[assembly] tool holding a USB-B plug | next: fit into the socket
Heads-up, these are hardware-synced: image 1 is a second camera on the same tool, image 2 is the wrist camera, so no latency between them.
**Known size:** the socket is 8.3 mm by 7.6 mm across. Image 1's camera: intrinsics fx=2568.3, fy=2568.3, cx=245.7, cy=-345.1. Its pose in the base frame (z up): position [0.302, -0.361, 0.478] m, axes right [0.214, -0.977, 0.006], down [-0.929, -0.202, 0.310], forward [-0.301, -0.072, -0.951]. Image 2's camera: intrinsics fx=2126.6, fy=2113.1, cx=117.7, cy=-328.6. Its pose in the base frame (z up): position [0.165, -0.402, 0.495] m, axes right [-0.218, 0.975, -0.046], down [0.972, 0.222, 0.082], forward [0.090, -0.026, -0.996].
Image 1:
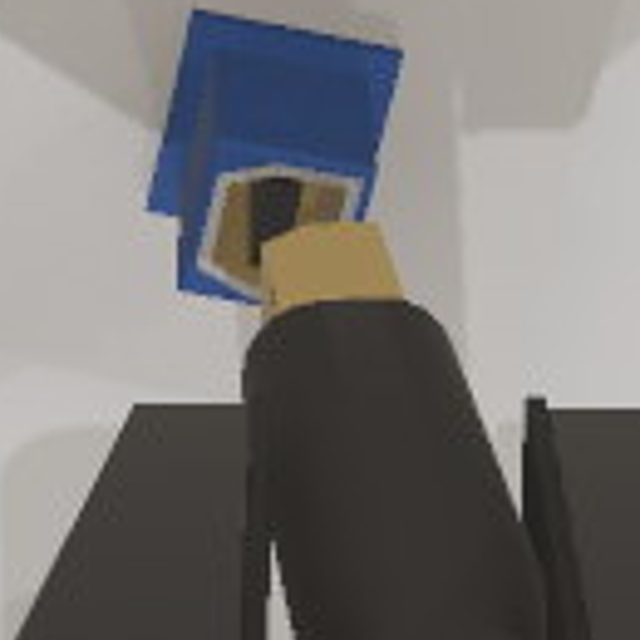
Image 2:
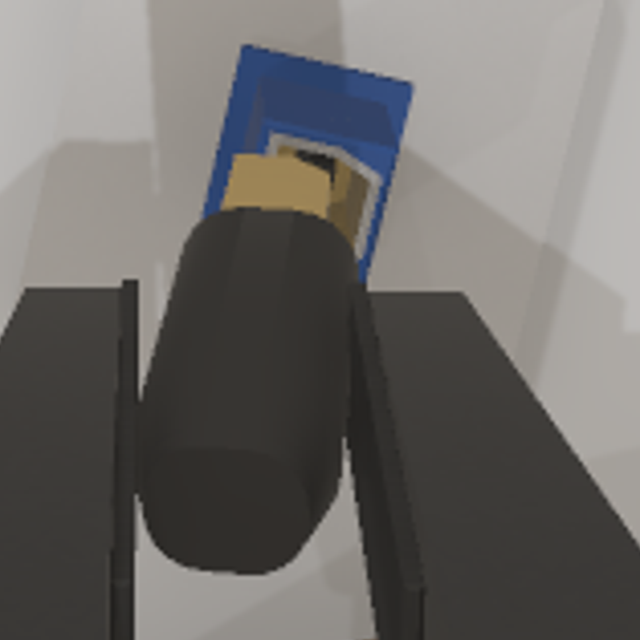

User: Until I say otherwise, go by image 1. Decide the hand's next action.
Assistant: Swing the USB-B plug's rear end 6° left and 5° farther from the camera, pivoting on its tip. Roll it 12° clockwise, as seen from its rear end. Move the USB-B plug 2.6 mm left and 1.3 mm closer to the camera. Then push it straight in.
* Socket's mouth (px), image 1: x=276, y=233
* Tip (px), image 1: x=318, y=279
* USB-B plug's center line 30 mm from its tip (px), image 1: x=398, y=546
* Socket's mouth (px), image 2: x=314, y=205
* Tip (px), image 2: x=282, y=204
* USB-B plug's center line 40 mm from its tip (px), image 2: x=230, y=483
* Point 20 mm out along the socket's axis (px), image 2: x=328, y=301
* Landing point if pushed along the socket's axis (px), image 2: x=281, y=189
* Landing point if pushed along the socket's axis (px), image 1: x=316, y=249
